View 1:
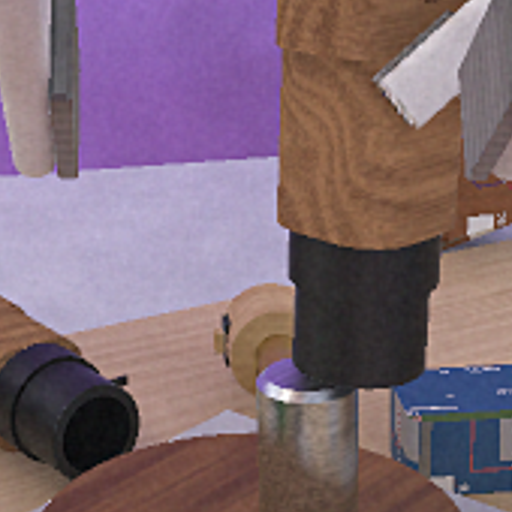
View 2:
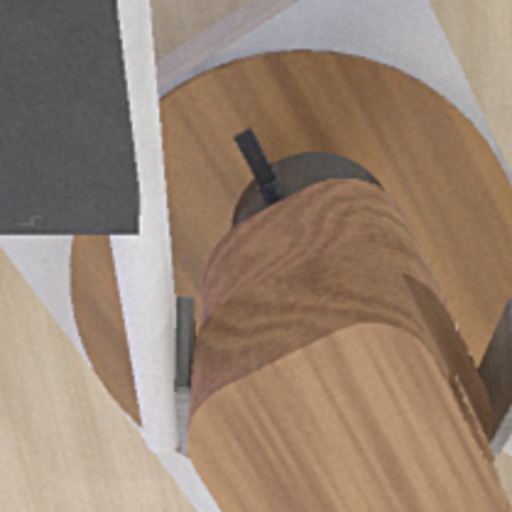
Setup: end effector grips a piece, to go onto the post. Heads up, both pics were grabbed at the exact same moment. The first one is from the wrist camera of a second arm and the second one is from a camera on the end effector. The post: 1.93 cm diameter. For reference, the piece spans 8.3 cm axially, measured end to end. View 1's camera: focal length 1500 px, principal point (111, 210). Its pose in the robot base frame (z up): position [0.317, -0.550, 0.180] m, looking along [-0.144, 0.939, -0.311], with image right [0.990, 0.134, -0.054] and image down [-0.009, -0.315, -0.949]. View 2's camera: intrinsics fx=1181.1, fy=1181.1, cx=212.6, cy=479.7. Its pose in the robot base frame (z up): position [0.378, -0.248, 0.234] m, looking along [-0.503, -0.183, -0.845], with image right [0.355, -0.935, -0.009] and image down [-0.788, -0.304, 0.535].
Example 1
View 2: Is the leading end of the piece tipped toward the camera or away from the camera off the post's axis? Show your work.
If it were straight, the piece would be seen about 21° from end-on
It's seen about 18° from end-on
Its back end leans 21 - 18 = 3° toward the camera, so its leading end points away from the camera
Answer: away
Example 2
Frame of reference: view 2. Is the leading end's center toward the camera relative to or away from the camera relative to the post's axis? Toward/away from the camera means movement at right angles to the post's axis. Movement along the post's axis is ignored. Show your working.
View 2: leading end at (312, 233), post at (306, 293)
View 1: leading end at (358, 363), post at (306, 373)
Let g be the gap along the axis, d the offset away from view 2's camera, and s the offset to the right in view 2
s ≈ 2.4 mm
In view 2 it looks -8.8 mm out along the axis: 0.4 g + 0.92 d - 0.01 s = -8.8
In view 1 it looks 2.0 mm out along the axis: 0.91 g - 0.21 d - 0.36 s = 2.0
Solving: g = 0.9 mm, d = -9.9 mm
Answer: toward
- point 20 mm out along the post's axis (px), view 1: (305, 275)
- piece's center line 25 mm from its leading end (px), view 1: (364, 238)
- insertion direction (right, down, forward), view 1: [0.05, 0.95, 0.31]
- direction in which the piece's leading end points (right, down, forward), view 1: [0.00, 0.96, 0.29]
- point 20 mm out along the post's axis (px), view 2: (313, 349)
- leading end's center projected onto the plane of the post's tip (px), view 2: (312, 231)
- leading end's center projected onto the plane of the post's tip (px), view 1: (358, 367)
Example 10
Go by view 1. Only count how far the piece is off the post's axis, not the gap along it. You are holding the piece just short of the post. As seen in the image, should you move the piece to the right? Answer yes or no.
No
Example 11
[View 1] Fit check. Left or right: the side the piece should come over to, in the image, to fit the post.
Left
